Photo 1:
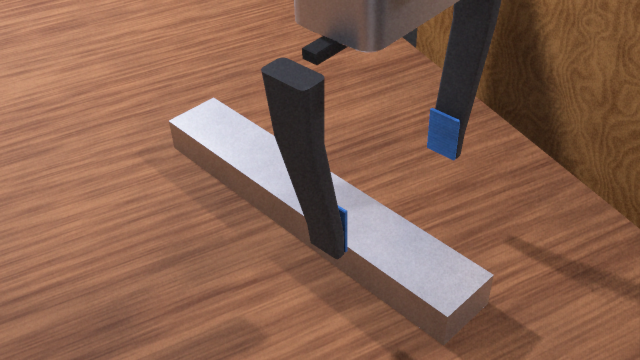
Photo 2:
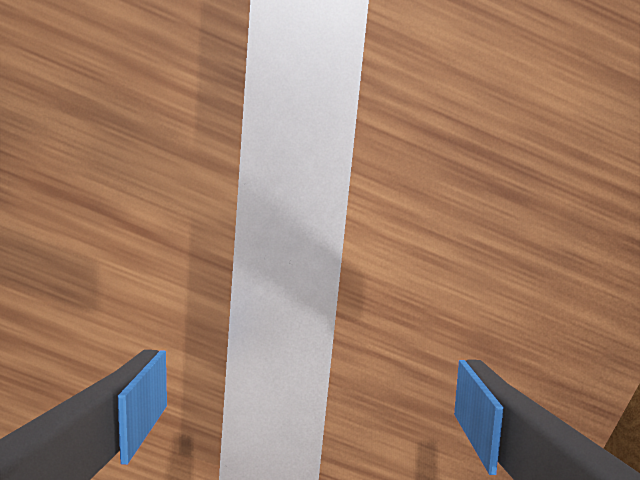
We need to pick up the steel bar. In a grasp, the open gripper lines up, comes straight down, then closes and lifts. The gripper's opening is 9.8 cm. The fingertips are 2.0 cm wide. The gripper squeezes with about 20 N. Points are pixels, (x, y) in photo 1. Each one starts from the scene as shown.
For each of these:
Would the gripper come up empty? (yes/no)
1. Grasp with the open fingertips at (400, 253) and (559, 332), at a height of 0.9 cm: yes
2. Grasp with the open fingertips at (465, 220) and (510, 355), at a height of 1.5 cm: yes
